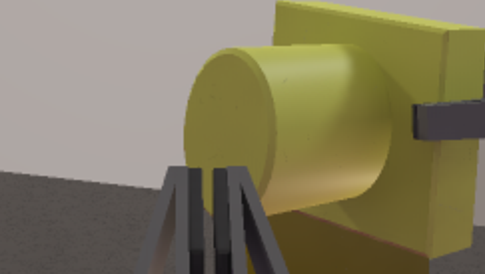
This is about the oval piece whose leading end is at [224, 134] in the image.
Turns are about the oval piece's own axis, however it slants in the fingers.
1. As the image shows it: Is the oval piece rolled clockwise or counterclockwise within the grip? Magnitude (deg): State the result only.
Clockwise, 8 degrees
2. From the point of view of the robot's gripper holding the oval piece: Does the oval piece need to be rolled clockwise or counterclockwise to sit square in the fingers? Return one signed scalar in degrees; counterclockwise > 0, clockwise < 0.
-8
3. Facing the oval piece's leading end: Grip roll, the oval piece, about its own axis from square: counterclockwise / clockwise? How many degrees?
Clockwise, 8 degrees
